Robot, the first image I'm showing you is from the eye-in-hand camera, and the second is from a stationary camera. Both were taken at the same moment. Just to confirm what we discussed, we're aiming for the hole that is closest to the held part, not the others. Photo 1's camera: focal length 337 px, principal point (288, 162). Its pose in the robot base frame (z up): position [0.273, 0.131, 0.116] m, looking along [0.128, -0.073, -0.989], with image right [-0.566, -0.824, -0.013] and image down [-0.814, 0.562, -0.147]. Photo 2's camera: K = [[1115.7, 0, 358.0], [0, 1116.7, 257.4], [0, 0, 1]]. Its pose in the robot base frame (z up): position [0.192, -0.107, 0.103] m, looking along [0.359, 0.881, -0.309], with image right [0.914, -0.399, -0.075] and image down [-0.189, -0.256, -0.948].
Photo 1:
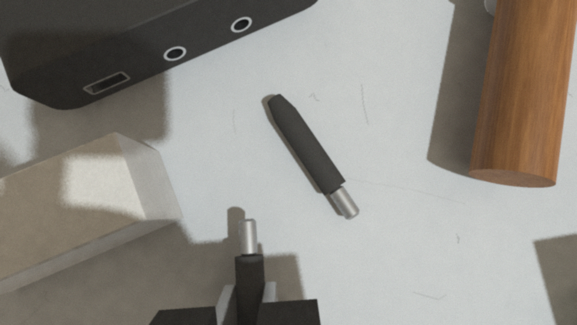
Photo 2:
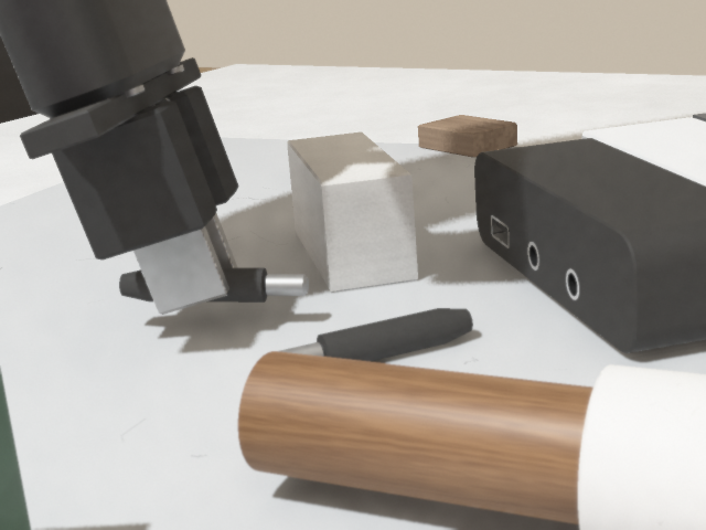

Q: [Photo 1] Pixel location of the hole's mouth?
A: (175, 53)

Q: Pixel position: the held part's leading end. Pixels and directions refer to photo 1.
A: (247, 219)

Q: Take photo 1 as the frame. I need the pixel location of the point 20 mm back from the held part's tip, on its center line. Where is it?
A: (250, 286)

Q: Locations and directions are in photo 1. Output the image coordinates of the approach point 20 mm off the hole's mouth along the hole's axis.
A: (197, 105)

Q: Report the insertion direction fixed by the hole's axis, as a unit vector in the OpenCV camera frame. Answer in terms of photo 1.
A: [-0.42, -0.90, 0.14]

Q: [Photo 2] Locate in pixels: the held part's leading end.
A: (307, 285)

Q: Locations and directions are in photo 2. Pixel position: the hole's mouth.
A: (533, 255)

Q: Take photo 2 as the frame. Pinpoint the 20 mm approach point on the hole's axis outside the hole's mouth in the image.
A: (461, 266)

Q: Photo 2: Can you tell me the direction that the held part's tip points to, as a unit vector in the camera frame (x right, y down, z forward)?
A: [0.99, 0.00, -0.12]

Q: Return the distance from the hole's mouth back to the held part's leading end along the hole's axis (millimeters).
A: 61

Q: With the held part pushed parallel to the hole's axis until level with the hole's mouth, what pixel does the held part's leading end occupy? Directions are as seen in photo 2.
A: (533, 250)

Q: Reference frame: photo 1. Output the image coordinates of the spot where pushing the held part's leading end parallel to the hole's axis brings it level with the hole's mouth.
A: (173, 51)

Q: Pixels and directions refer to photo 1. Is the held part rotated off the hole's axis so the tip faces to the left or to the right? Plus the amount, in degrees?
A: 21° right

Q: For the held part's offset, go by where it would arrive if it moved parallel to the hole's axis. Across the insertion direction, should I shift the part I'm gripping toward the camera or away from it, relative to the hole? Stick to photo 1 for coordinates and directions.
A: I should shift it away from the camera.

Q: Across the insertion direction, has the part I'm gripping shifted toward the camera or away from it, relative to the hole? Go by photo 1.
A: It has shifted toward the camera.

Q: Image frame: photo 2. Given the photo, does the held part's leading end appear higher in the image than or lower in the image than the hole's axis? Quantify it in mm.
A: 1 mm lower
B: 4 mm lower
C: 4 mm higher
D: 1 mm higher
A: D

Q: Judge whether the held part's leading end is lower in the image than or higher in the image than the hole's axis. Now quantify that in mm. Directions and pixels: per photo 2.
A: 1 mm higher
